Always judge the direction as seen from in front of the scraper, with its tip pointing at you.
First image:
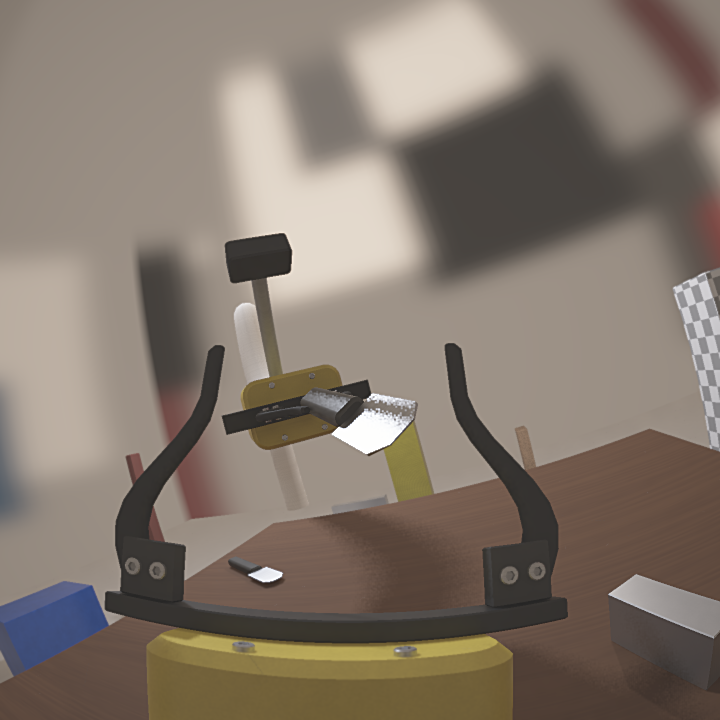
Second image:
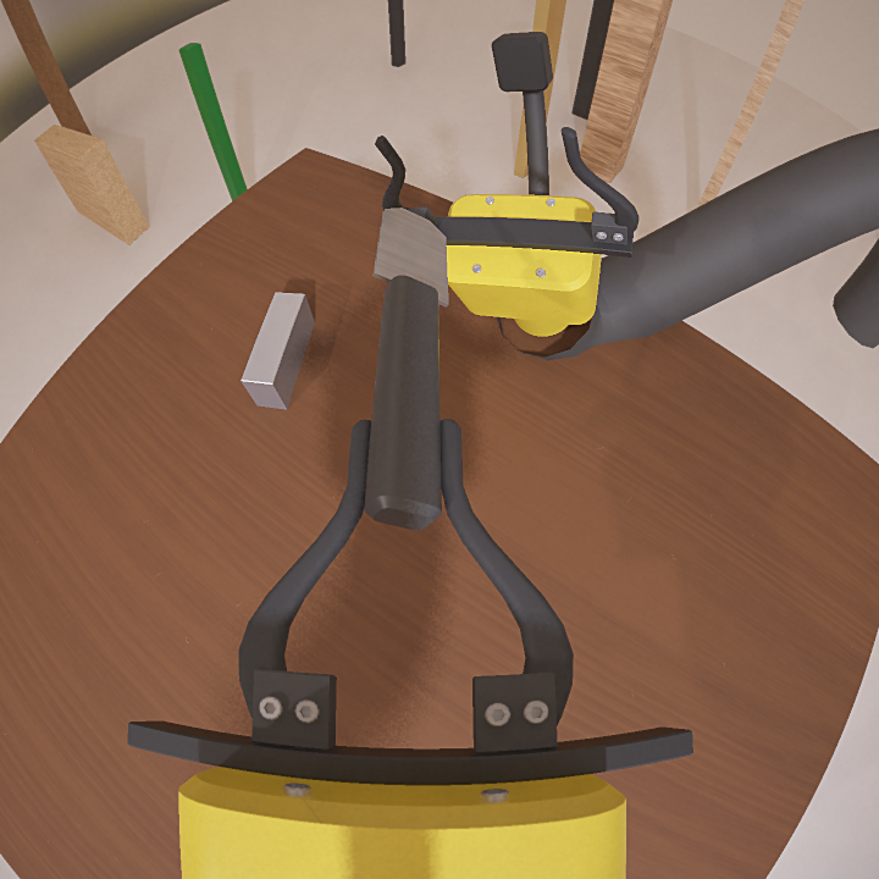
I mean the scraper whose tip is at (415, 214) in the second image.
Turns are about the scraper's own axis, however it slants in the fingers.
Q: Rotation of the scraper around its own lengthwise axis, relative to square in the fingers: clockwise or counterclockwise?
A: counterclockwise
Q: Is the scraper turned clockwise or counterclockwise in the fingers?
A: counterclockwise
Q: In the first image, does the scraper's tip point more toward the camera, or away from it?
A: toward
